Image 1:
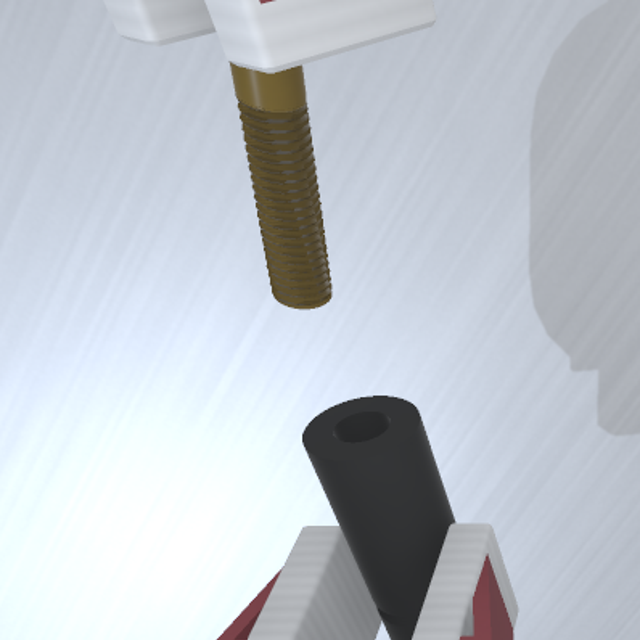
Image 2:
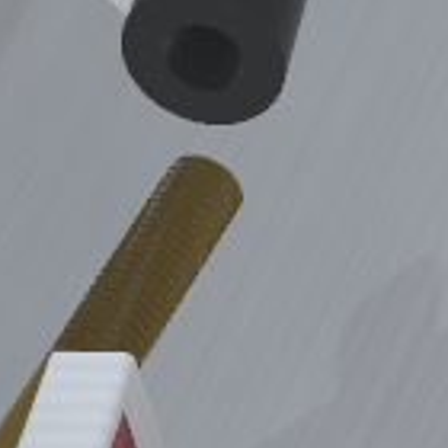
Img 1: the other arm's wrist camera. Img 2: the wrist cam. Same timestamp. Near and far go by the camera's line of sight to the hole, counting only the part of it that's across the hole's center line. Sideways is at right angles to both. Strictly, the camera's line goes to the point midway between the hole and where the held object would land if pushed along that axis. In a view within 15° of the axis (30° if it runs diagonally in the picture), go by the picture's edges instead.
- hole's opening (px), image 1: (362, 426)
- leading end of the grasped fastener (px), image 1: (302, 294)
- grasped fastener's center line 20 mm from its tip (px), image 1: (273, 105)
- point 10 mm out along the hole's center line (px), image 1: (332, 351)
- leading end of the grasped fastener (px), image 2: (207, 182)
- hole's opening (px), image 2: (203, 58)
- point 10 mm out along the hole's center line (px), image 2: (179, 131)
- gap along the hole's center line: 15.5 mm
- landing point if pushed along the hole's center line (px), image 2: (243, 67)
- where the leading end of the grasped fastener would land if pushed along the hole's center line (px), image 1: (350, 415)

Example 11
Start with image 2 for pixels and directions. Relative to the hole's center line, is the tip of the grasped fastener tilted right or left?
right

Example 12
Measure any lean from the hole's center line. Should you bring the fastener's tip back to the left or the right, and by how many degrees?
The left, 11°

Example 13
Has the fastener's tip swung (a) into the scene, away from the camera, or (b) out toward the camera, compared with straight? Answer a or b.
b

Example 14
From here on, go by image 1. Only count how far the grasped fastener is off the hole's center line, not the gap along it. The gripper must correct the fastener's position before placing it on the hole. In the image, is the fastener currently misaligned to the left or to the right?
To the left

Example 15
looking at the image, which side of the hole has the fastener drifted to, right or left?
left
